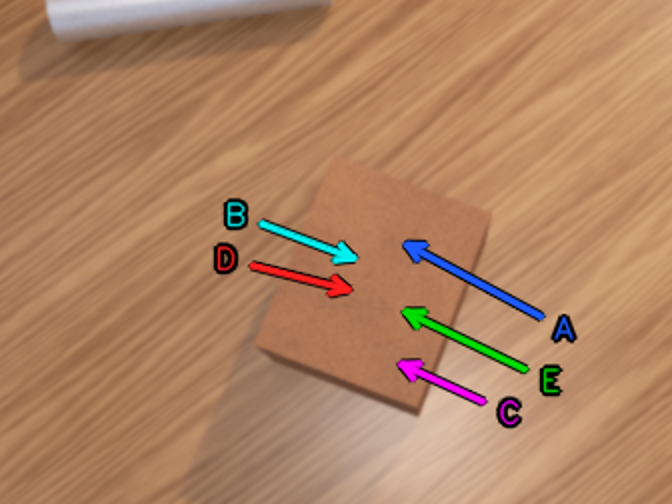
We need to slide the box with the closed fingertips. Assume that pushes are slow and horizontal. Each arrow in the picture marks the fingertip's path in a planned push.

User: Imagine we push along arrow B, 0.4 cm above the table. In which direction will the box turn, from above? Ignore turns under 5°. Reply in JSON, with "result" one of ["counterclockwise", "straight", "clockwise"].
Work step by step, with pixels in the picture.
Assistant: The push goes from [261, 223] to [353, 258].
In the picture, it goes mostly right.
The center of mass is at [378, 290]. Projected to the push's height, it's at [380, 300].
The push's line passes above the center of mass.
Pushing right, above the center of mass, turns it clockwise.
Answer: {"result": "clockwise"}
